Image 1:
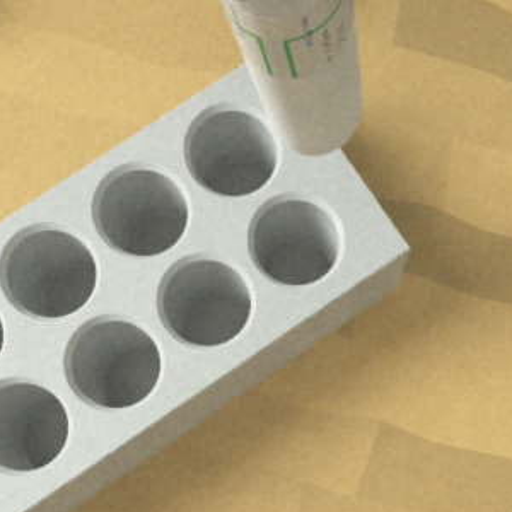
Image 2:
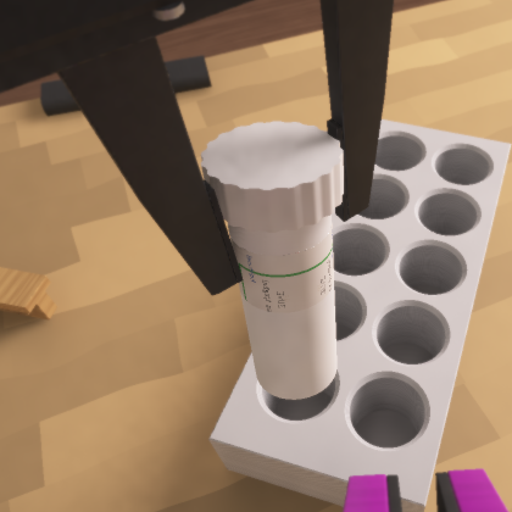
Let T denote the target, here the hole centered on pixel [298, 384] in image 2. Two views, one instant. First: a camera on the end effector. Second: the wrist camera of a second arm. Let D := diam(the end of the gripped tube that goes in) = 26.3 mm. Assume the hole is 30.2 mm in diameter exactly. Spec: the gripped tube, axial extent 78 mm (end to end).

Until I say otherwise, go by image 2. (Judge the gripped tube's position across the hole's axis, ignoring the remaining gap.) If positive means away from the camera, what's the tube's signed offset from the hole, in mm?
-17.4 mm

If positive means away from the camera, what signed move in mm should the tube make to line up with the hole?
+17.4 mm

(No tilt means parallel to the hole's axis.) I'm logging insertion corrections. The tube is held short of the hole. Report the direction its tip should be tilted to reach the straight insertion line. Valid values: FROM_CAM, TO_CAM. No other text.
FROM_CAM

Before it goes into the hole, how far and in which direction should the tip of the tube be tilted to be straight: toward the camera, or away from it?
11° away from the camera

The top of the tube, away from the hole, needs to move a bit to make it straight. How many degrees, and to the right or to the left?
4° to the left

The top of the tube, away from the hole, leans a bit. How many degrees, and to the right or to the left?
4° to the right

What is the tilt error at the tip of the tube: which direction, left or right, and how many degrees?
Left, 4°
